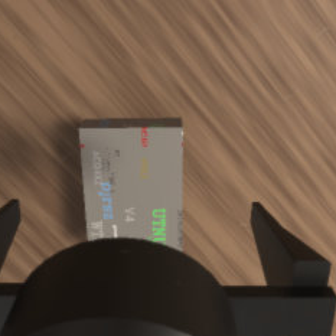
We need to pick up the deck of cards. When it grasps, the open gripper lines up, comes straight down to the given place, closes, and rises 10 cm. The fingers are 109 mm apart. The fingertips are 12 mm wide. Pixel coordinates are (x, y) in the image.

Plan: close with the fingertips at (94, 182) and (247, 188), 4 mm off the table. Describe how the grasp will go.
A finger hits the deck of cards on the way in.
